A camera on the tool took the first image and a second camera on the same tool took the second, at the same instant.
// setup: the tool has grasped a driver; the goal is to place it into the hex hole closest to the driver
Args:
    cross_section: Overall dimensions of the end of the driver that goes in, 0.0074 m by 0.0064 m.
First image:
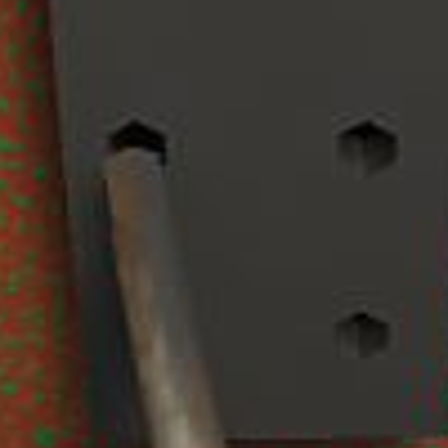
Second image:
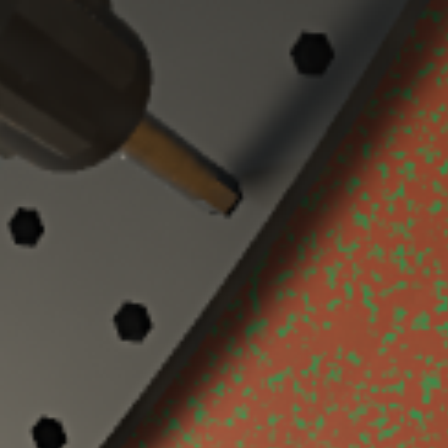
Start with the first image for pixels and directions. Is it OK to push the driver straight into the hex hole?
No. Swing the driver's tail end 15° to the left and 12° toward the viewer, pivoting on its tip. Shift the driver 0.0007 m toward the viewer. Then guide it straight in.
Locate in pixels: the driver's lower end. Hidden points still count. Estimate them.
(130, 166)
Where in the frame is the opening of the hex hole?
(137, 149)
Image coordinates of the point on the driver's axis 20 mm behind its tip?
(157, 298)
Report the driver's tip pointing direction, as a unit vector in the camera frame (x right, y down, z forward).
[-0.26, -0.75, 0.60]
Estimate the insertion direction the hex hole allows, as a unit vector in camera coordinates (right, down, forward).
[-0.06, -0.58, 0.81]
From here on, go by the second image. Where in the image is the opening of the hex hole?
(221, 194)
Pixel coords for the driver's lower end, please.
(219, 195)
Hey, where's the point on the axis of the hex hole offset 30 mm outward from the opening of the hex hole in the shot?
(145, 209)
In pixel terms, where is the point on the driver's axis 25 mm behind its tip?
(157, 150)
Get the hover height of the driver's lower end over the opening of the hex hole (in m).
0.0028
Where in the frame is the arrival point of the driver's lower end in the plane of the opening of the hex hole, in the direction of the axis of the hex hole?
(225, 193)
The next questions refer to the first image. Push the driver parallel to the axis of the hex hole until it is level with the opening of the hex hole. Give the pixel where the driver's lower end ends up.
(133, 154)
